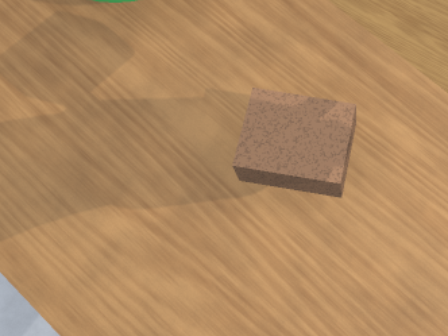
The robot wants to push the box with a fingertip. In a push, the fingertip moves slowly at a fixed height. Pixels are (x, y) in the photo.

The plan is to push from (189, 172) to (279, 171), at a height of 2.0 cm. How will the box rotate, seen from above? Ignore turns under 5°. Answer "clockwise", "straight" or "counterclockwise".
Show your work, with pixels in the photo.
In the photo, it goes mostly right.
The center of mass is at (297, 142).
The push's line passes below the center of mass.
Pushing right, below the center of mass, turns it counterclockwise.
Answer: counterclockwise
